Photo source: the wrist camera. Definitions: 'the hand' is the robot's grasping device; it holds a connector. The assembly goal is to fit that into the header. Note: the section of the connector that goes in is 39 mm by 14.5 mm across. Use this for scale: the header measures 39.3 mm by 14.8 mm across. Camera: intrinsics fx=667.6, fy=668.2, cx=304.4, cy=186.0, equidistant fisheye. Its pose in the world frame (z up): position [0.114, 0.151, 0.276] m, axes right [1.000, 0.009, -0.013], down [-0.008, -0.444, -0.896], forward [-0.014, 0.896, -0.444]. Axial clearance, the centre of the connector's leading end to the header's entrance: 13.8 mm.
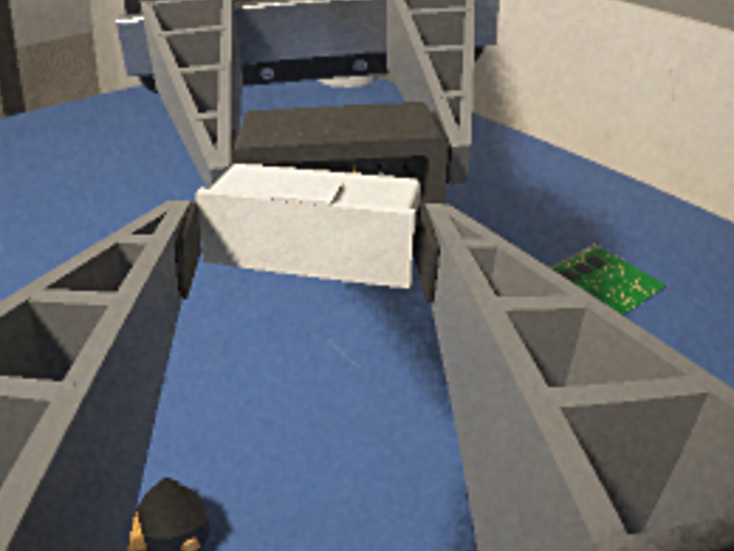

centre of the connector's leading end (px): (323, 203)
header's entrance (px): (341, 190)
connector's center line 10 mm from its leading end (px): (309, 225)
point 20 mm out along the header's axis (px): (345, 232)
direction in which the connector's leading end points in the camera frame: [0.28, -0.39, 0.88]
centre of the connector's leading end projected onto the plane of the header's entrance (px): (322, 177)

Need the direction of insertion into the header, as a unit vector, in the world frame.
[0.00, 1.00, -0.05]

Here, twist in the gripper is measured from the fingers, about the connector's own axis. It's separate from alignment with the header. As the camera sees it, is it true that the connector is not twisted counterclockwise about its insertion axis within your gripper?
No

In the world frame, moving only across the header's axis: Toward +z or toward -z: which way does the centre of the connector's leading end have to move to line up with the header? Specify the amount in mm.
-z, 3.3 mm

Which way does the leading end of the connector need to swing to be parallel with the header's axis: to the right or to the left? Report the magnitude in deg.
left, 16°

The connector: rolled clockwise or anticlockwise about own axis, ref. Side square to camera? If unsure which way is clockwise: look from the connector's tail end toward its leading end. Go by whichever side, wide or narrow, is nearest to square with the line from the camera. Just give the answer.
anticlockwise

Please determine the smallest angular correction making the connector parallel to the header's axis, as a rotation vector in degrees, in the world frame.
[0, 1, 16]

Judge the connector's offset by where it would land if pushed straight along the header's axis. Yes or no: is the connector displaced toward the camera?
Yes

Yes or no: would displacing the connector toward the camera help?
No

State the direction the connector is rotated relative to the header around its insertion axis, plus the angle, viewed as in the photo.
clockwise, 2°

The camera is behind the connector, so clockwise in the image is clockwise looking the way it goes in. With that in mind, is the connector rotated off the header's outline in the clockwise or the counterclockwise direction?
It's rotated off in the clockwise direction.

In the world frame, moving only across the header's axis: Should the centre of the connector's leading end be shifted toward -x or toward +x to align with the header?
+x
